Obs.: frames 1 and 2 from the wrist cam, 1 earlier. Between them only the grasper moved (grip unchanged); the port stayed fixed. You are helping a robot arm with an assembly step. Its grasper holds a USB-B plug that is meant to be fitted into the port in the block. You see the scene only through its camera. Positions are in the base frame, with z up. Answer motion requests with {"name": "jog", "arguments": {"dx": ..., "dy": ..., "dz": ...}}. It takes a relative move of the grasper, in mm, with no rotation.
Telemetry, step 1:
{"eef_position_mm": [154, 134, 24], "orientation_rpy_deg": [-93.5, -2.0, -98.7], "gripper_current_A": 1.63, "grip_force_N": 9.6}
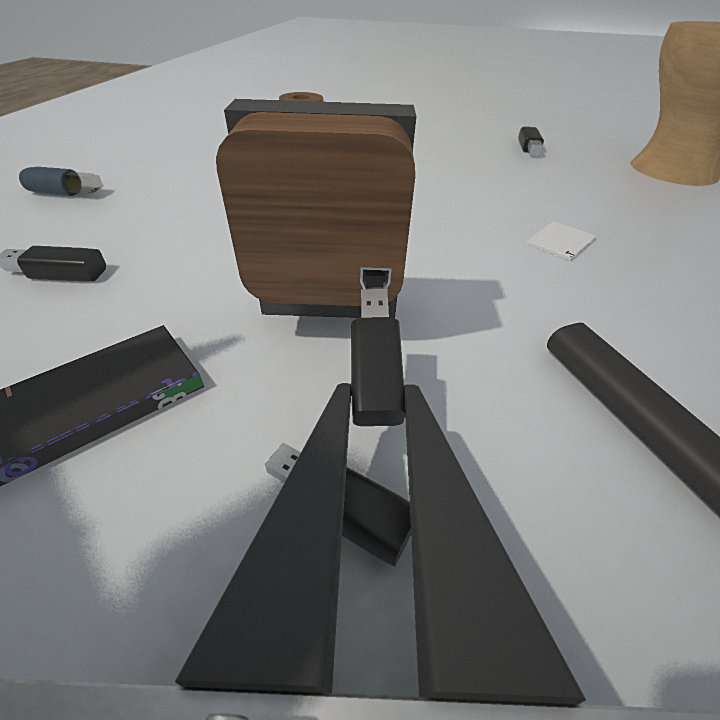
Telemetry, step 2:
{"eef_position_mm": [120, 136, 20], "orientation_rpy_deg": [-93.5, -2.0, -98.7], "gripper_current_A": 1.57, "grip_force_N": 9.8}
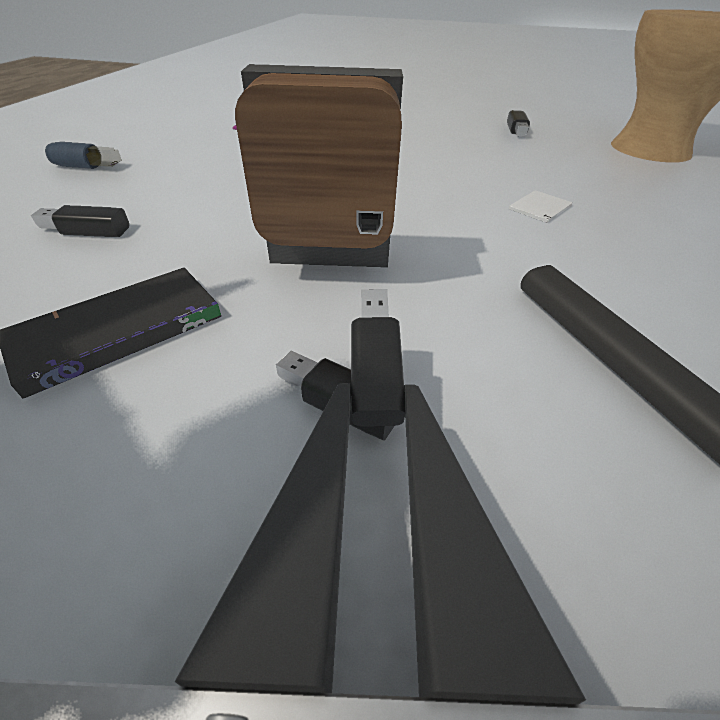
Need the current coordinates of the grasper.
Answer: [120, 136, 20]
